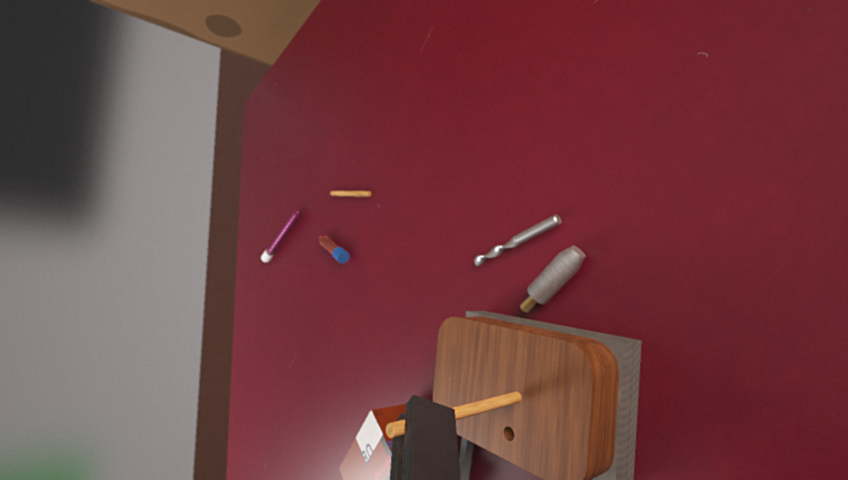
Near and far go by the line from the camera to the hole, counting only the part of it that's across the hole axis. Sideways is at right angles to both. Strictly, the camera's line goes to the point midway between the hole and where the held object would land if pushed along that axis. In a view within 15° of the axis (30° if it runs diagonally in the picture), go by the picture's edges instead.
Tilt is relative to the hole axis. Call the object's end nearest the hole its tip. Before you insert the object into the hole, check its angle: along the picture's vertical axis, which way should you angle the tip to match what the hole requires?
Down
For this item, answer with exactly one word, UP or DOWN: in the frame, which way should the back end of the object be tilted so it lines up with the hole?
UP
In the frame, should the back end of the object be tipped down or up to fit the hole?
up
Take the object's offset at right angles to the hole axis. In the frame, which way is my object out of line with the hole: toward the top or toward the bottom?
top
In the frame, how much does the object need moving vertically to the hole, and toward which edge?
12.9 mm, toward the bottom edge
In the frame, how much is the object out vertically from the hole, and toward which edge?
12.9 mm, toward the top edge
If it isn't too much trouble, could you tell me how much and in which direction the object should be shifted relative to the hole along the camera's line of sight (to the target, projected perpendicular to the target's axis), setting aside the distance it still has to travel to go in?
12.0 mm away from the camera
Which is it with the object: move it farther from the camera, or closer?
Move it farther from the camera, 12.0 mm.
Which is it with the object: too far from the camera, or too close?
Too close to the camera, 12.0 mm.
